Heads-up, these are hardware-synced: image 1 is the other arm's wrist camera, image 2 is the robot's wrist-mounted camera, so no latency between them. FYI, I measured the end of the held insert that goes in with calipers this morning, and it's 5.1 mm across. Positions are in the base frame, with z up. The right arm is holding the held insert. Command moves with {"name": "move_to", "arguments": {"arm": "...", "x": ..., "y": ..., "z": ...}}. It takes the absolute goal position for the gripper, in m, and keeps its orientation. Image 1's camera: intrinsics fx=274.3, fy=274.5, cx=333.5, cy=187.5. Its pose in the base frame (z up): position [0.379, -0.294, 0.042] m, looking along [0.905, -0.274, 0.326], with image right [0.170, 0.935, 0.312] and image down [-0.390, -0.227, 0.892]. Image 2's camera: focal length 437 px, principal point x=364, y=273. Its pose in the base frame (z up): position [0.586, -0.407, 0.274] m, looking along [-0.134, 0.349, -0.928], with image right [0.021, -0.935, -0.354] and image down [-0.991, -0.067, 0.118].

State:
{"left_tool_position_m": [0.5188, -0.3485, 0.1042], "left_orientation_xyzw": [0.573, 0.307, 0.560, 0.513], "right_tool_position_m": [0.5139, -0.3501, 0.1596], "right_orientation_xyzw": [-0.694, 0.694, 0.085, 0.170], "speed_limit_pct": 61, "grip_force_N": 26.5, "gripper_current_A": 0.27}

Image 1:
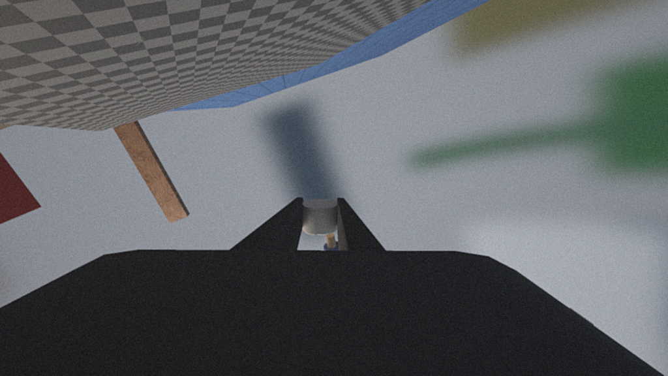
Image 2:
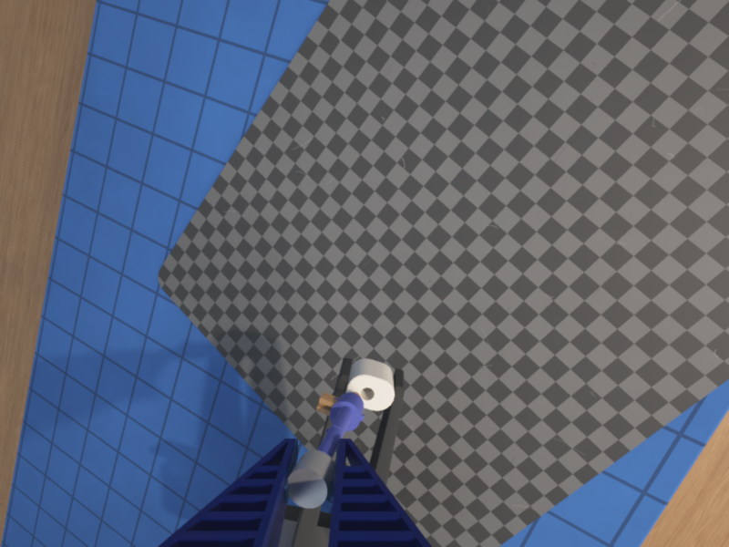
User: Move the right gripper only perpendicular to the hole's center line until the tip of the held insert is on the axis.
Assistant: {"name": "move_to", "arguments": {"arm": "right", "x": 0.5138, "y": -0.3547, "z": 0.1580}}
